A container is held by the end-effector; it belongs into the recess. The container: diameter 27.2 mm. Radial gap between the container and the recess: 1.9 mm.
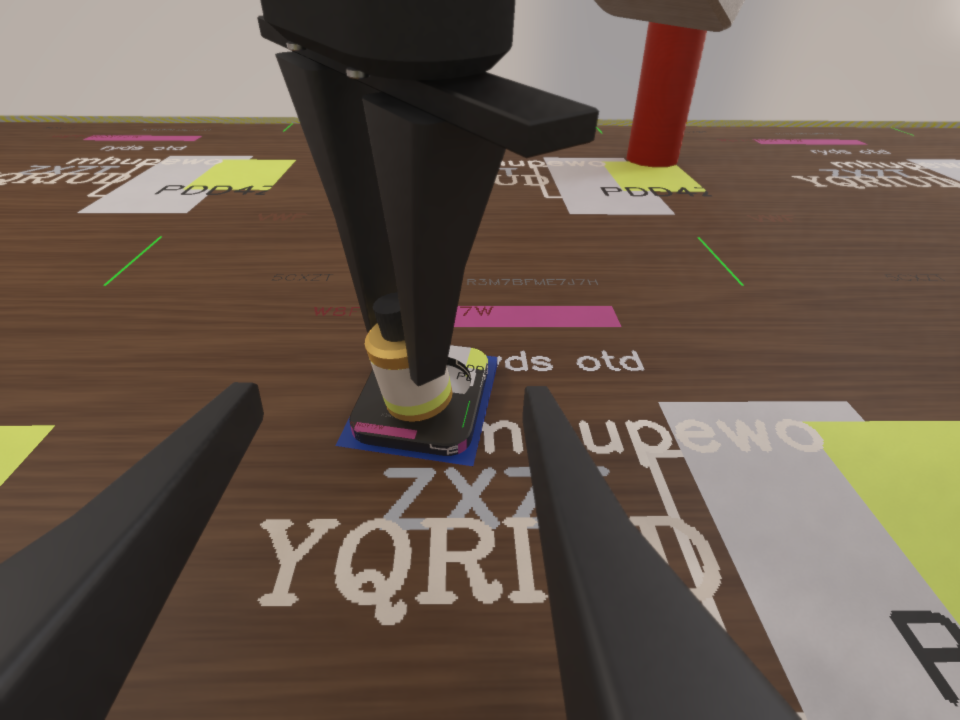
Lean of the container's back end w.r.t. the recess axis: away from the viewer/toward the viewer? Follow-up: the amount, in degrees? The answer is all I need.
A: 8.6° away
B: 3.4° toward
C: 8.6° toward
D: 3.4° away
D
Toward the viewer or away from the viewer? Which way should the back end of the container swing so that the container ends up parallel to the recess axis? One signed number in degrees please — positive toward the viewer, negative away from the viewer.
3.4
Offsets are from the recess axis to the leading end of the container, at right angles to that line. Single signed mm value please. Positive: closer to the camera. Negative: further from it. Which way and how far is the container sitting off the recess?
15.8
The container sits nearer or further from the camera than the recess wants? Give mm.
Nearer, 15.8 mm.
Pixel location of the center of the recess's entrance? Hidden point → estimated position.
(435,379)
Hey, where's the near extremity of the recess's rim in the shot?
(438,404)
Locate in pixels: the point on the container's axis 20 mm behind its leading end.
(409,362)
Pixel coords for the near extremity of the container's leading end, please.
(421,420)
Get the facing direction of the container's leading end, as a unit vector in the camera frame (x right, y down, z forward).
[0.15, 0.76, 0.63]
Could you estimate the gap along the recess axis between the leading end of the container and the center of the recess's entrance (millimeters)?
3.8
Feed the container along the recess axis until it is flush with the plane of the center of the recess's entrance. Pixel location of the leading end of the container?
(421,406)
